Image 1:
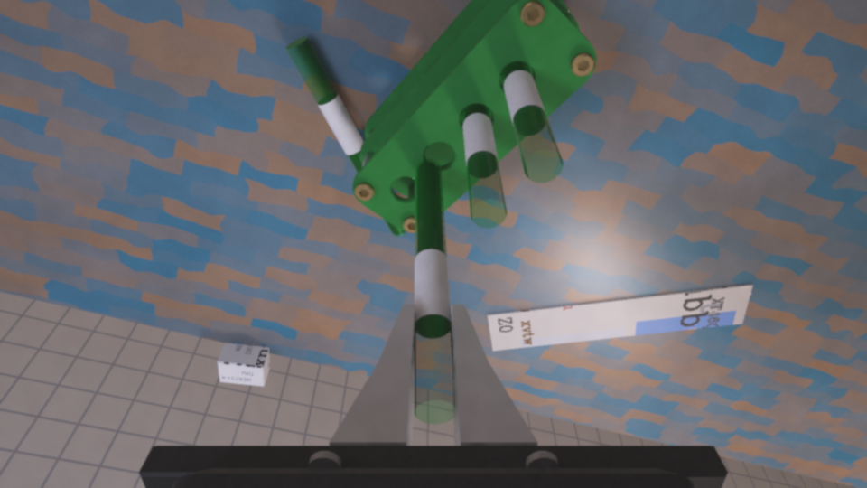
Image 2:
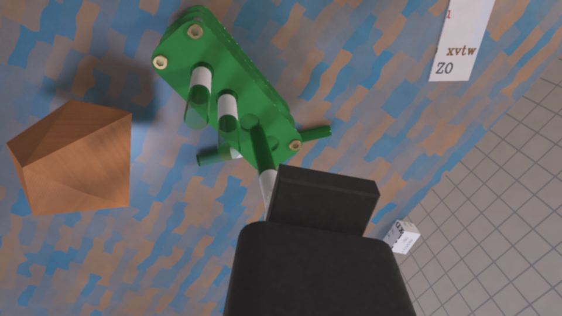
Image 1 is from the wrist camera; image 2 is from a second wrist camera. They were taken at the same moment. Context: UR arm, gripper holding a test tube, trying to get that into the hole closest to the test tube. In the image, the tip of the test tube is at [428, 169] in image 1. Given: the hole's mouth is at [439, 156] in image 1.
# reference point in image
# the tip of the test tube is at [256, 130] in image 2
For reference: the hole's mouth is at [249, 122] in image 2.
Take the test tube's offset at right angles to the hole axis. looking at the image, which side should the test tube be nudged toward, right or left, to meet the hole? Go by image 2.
left

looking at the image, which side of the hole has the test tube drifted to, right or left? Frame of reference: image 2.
right

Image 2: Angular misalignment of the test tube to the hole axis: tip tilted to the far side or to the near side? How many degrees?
1° to the far side

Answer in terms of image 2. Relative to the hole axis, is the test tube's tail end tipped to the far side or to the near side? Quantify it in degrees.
1° to the near side

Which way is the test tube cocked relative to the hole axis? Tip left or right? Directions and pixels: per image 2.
Left

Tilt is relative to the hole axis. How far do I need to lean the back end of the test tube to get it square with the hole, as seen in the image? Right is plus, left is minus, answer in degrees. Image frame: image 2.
-2°

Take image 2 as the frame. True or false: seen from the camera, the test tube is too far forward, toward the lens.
False

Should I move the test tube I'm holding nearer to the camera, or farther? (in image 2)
I should move it nearer.
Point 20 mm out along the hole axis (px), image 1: [439, 188]
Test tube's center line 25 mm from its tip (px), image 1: [429, 213]
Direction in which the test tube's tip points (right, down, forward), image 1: [-0.02, -0.65, 0.76]
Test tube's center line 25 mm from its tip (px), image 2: [262, 153]
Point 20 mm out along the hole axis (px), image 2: [252, 140]
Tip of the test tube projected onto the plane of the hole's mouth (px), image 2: [256, 130]
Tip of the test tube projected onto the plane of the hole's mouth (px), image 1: [428, 168]

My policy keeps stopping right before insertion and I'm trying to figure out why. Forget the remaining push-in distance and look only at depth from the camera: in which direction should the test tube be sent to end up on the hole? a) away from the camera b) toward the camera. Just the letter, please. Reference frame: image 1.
b
